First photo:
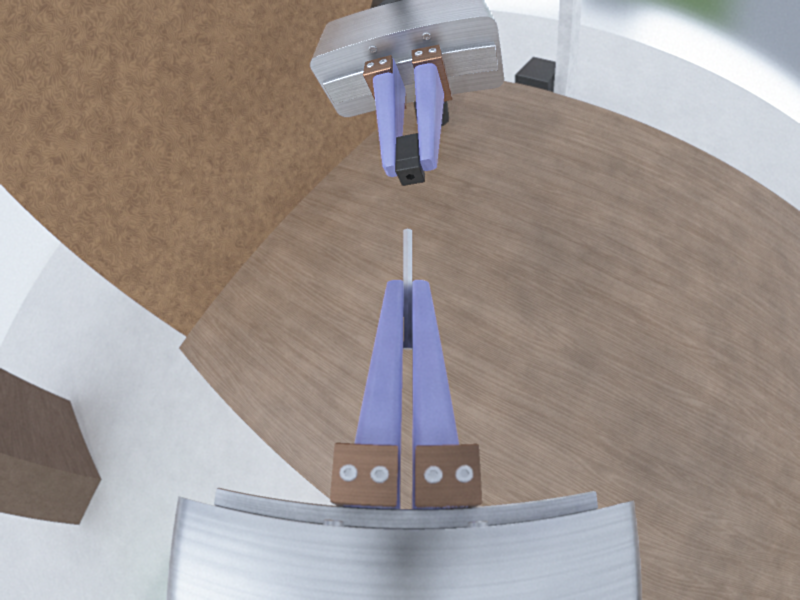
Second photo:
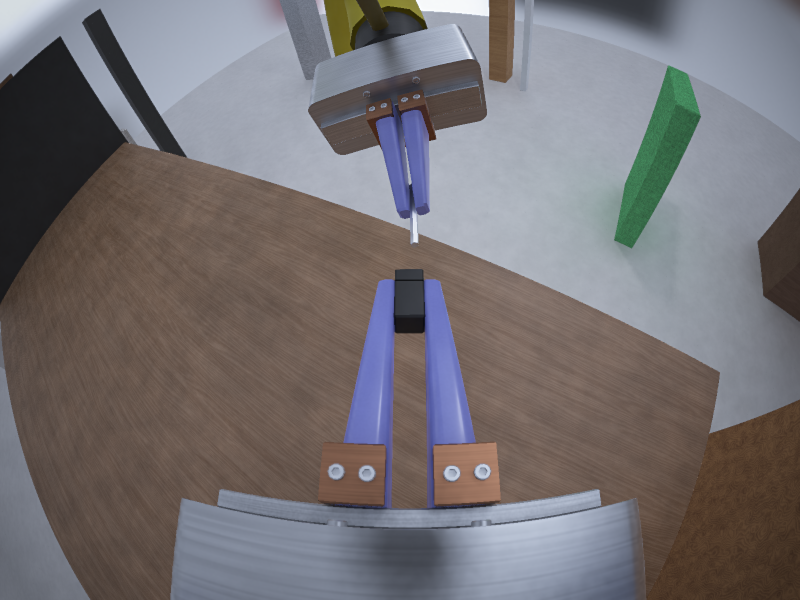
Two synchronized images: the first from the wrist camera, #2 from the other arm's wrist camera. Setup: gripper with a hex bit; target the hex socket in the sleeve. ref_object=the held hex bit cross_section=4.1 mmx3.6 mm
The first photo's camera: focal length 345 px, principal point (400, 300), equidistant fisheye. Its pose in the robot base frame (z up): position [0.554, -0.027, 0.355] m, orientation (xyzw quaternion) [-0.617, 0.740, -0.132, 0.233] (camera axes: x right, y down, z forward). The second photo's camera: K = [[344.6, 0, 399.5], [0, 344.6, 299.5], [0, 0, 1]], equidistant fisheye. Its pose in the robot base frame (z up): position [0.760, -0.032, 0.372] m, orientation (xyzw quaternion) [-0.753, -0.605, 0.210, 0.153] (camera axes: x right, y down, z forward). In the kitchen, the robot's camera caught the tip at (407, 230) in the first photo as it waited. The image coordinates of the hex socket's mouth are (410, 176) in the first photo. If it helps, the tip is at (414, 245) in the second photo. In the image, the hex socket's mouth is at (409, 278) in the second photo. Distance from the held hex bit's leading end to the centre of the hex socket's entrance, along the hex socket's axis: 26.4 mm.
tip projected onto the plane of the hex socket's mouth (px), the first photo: (407, 184)

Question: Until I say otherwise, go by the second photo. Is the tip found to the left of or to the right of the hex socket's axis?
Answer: right

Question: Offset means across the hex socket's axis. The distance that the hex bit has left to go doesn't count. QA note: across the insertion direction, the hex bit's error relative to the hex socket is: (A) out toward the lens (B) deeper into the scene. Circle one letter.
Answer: B

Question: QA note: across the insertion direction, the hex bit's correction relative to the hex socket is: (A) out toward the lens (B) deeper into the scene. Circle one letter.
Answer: A
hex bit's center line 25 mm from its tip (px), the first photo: (407, 282)
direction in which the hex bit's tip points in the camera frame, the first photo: [0.01, -0.94, 0.35]
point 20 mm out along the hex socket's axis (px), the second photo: (409, 246)

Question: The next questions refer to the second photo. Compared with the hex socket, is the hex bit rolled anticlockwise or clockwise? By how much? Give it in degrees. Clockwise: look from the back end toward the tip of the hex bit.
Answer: Unclear from this view: somewhere between 48° clockwise and 11° clockwise. A closer look or another angle would help.
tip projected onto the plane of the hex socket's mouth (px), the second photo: (415, 286)
